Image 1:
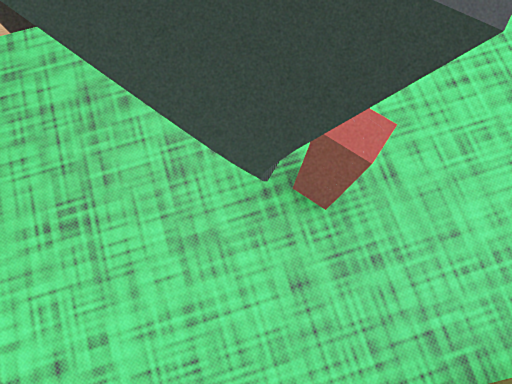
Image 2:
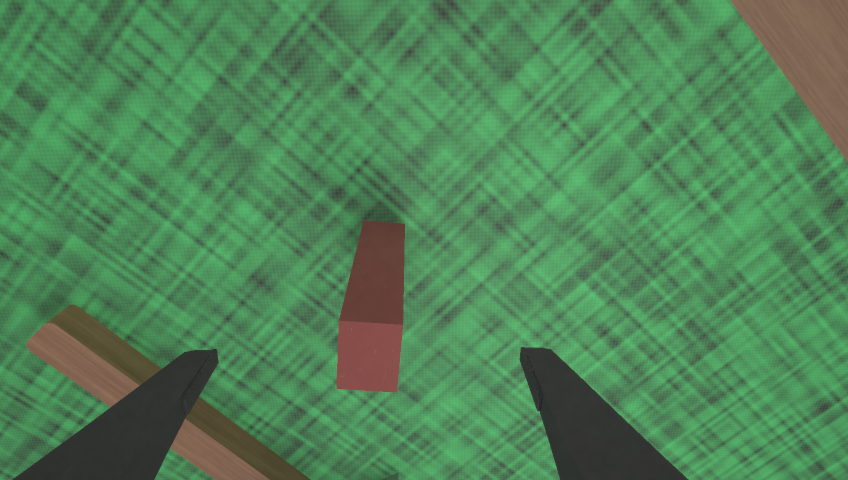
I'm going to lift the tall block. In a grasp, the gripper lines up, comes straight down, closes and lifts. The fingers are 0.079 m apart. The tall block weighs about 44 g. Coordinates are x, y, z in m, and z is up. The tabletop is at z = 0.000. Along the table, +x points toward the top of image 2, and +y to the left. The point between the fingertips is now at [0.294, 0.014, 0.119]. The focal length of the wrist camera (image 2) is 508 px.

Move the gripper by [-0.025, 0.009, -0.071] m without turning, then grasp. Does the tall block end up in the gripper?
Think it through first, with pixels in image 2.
Open fingertips: [265, 306] and [458, 306]
Their height above the table: 0.048 m
Way in: clear.
The fingers overlap it by 0.046 m from their tips.
Width at the pads: 0.021 m
Once gripped, the pads press on it head-on.
Weight: about 44 g
Center of mass: [377, 290], 0.007 m horizontally from the middle of where it's gripped
The pads can hold that.
Answer: Yes

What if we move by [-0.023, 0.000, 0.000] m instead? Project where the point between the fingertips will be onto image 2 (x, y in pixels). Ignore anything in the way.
[373, 425]

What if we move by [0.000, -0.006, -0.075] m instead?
[399, 245]

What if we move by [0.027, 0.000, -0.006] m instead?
[367, 251]

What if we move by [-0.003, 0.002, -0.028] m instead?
[369, 311]
